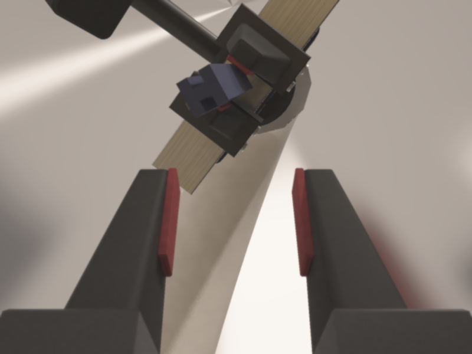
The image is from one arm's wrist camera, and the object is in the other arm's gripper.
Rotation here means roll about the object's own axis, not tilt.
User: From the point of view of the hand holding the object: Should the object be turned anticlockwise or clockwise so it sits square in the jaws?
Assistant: Clockwise
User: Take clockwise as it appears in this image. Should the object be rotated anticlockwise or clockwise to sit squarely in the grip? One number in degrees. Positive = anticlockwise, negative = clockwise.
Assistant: 23.8
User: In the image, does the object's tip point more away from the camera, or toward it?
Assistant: Toward
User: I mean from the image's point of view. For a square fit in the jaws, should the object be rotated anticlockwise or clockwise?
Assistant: Anticlockwise
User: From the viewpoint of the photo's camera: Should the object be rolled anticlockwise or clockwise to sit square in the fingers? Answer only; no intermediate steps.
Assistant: Anticlockwise
